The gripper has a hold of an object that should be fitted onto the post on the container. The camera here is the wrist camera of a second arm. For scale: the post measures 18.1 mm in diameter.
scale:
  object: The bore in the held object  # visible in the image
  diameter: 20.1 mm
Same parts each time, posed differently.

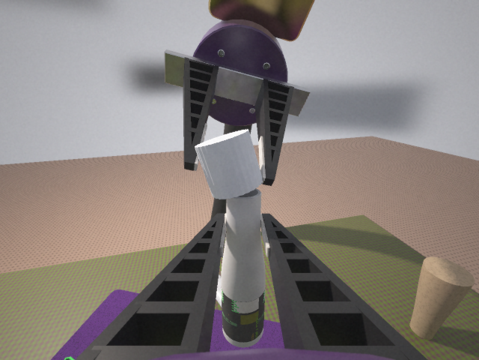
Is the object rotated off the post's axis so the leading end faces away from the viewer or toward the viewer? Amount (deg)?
1° away
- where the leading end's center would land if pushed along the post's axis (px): (237, 194)
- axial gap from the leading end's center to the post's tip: 3.9 mm

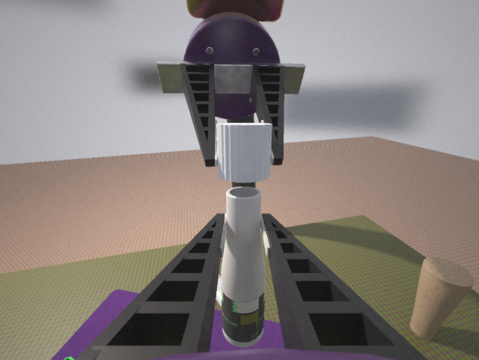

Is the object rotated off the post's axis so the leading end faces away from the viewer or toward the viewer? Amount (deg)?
0°
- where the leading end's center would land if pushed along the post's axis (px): (243, 191)
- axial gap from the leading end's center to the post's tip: 9.0 mm

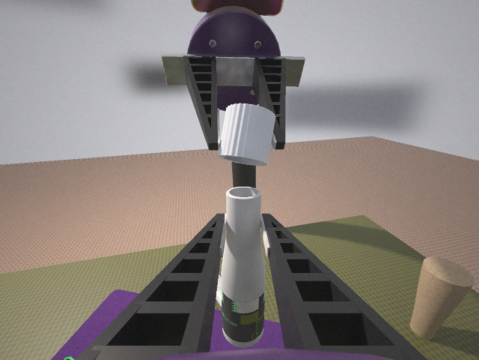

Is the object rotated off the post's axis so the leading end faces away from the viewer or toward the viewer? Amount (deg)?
19° toward
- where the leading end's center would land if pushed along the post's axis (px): (242, 188)
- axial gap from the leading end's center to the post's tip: 15.1 mm

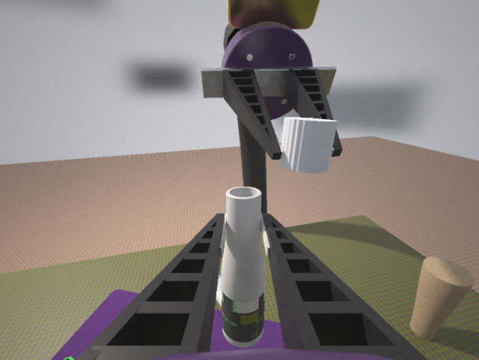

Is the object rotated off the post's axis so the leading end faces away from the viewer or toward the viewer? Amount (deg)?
2° away
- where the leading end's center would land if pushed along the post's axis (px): (301, 185)
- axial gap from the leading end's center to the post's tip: 11.0 mm

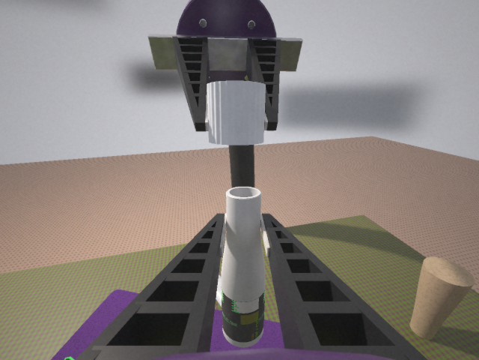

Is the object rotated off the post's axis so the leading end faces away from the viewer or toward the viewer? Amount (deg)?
1° toward
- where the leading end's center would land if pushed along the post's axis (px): (236, 192)
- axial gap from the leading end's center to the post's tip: 25.5 mm

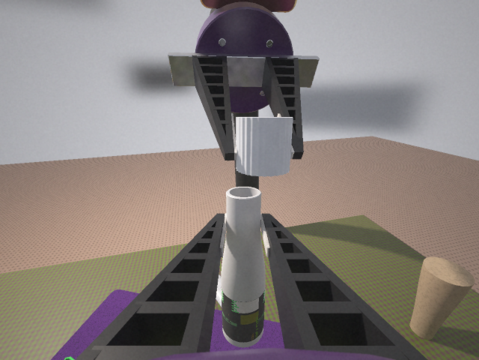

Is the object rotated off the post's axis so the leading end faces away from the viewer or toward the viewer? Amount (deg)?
0°
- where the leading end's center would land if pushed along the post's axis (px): (261, 192)
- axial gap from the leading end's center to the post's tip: 12.0 mm

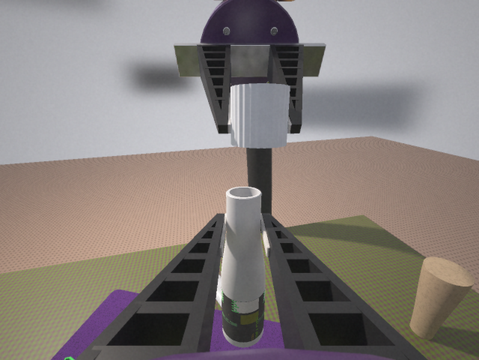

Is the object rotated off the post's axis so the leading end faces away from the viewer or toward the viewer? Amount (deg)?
0°
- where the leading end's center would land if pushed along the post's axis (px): (257, 193)
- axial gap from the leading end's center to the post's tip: 24.5 mm

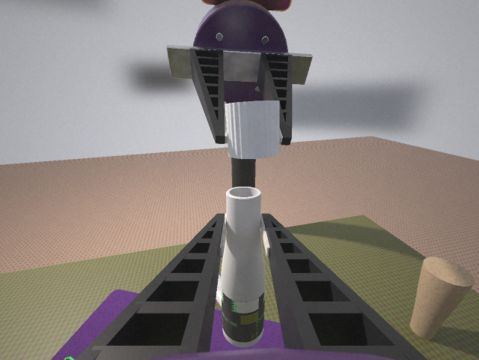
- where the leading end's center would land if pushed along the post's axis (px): (253, 188)
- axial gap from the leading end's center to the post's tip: 18.6 mm
